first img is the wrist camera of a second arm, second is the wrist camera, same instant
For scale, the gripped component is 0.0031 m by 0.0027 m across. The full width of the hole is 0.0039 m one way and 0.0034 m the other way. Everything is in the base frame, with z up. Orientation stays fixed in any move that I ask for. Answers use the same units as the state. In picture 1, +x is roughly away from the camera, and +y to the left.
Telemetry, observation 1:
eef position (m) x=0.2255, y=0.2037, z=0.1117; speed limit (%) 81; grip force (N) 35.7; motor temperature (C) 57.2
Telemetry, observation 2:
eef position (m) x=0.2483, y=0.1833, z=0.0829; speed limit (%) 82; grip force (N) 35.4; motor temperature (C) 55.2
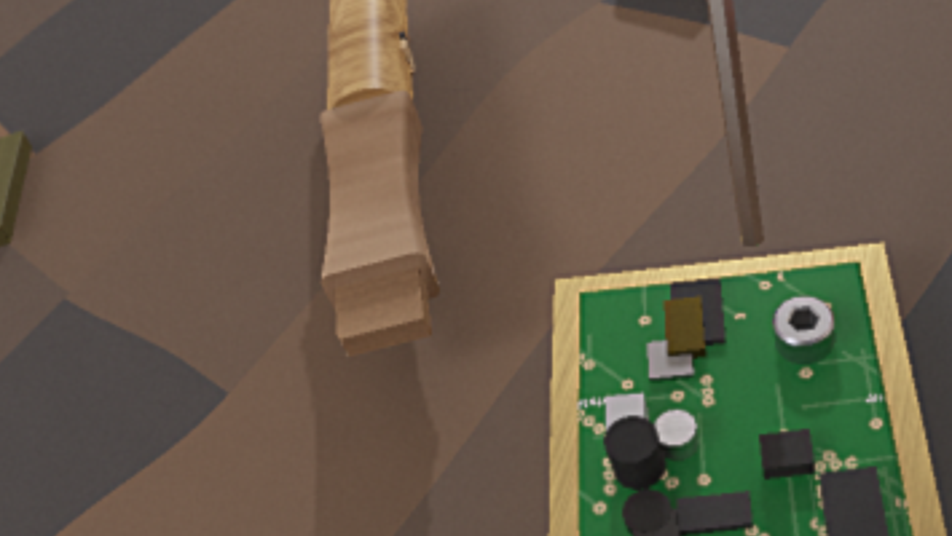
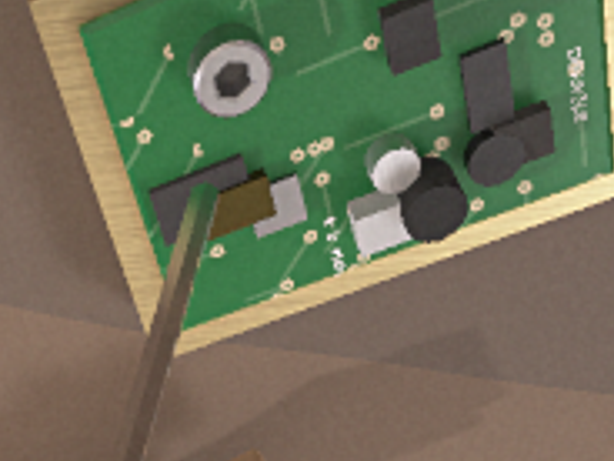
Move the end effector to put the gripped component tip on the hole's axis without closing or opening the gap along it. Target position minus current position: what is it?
x=-0.0053, y=-0.0057, z=0.0000
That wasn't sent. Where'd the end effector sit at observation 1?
x=0.2255, y=0.2037, z=0.1117
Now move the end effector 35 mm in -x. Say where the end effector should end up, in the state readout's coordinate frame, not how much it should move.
x=0.2133, y=0.1833, z=0.0829
